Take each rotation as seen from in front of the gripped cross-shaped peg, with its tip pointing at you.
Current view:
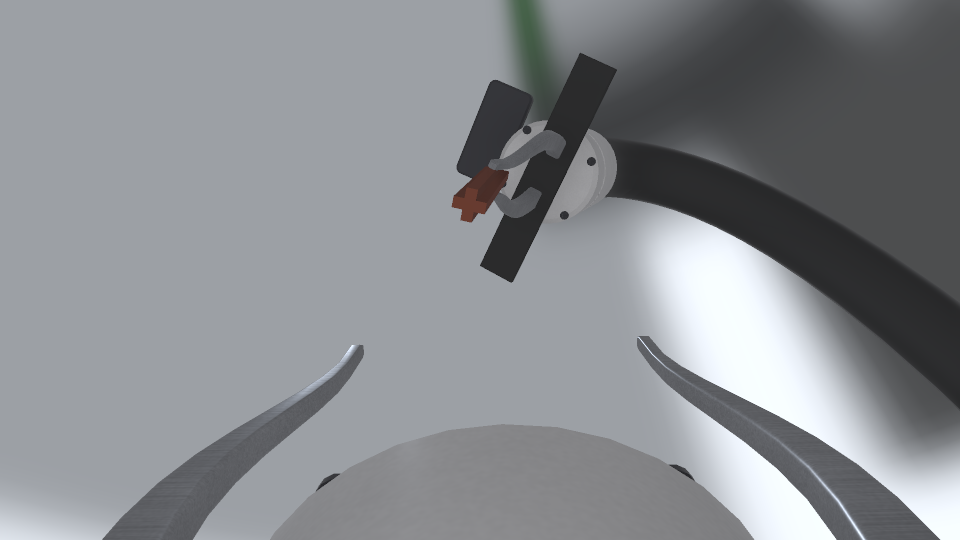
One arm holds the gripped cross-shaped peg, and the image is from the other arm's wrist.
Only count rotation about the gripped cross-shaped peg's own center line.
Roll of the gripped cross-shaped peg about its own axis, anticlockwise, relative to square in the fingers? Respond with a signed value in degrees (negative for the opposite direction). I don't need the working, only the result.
13
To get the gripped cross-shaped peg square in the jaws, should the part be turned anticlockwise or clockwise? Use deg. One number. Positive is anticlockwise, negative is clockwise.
-13
